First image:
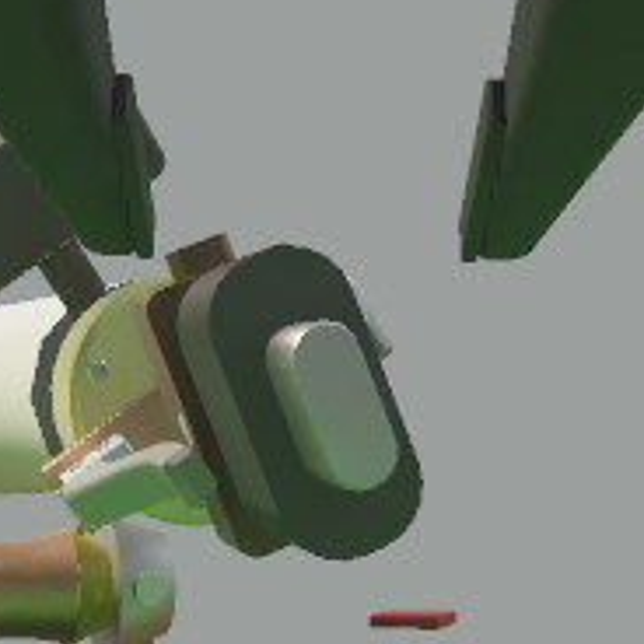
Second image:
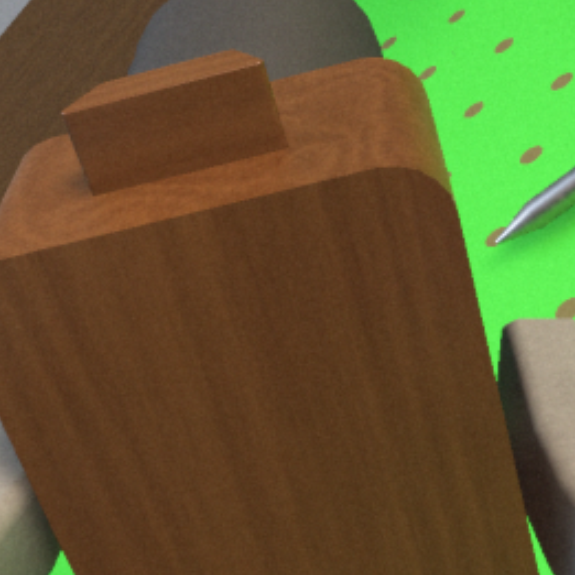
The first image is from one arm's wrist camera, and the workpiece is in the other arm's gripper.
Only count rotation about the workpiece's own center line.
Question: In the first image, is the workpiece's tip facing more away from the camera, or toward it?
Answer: Toward
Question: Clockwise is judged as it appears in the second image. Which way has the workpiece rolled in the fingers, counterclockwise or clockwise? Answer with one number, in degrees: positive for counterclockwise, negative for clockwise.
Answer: 14.9
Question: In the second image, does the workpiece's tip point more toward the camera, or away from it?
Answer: Away
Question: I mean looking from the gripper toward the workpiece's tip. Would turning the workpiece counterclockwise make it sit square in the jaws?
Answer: No
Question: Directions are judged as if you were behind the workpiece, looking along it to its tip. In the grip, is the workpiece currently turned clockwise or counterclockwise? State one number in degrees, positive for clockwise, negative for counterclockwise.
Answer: -14.9
